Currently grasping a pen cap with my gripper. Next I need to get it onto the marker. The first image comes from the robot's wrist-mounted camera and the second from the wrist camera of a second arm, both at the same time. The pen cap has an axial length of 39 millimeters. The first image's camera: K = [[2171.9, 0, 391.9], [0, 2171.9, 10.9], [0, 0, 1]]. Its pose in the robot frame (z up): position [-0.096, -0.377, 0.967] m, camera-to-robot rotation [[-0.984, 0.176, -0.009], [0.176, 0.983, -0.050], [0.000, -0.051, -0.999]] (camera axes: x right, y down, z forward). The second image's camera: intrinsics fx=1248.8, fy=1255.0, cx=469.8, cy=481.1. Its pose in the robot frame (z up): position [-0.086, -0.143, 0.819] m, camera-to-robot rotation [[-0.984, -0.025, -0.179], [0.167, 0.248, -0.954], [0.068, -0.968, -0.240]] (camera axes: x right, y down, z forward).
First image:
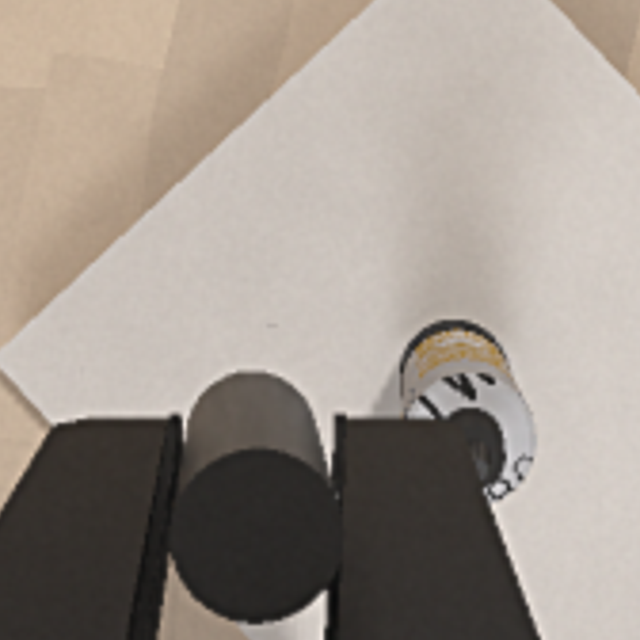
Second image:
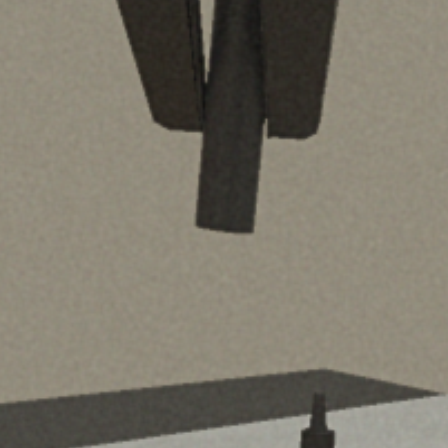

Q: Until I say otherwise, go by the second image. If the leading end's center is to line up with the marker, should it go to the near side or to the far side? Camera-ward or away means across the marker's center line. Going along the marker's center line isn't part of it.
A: near side
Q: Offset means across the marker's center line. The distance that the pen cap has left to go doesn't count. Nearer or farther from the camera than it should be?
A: farther
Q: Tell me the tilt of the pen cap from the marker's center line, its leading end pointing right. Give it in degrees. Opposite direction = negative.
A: -4
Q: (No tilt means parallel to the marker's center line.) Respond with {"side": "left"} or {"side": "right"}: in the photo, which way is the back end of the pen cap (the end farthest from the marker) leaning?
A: {"side": "right"}
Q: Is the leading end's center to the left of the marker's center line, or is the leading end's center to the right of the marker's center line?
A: left
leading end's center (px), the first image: [251, 436]
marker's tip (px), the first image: [477, 469]
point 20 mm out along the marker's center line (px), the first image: [487, 512]
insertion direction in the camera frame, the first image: [0.00, 0.05, 1.00]
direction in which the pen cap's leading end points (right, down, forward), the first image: [-0.07, 0.05, 1.00]
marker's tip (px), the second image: [319, 392]
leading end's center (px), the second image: [224, 230]
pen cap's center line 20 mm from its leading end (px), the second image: [235, 104]
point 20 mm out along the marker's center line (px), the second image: [324, 268]
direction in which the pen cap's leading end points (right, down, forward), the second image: [-0.14, 0.96, 0.24]
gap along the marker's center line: 25 mm
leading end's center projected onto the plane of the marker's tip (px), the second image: [221, 378]
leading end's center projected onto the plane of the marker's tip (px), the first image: [270, 394]
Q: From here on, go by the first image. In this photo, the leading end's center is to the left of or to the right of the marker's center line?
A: left
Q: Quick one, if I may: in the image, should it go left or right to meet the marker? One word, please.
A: right
